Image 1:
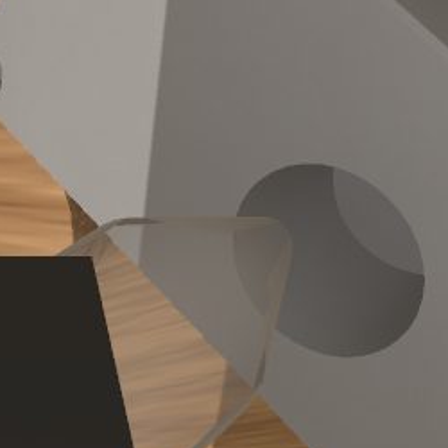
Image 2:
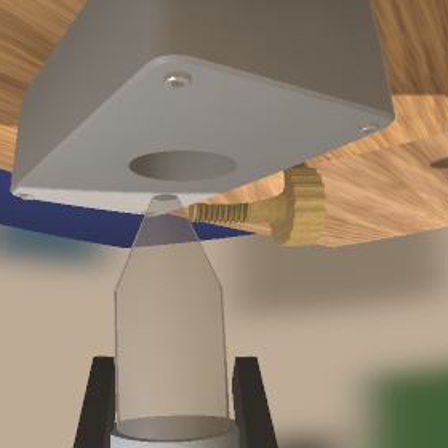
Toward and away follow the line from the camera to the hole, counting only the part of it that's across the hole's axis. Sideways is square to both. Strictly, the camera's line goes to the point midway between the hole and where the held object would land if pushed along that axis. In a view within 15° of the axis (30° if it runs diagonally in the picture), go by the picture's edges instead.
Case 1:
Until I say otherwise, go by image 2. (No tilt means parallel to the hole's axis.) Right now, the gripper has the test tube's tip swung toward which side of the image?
Left
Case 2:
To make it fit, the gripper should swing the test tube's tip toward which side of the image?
Right
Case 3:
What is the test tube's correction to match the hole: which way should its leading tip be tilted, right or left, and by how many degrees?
Right, 2 degrees
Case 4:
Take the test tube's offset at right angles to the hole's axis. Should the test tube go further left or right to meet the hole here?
right
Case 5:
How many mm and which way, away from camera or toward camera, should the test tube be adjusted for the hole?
4 mm toward the camera.
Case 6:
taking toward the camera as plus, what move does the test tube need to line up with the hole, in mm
+4 mm
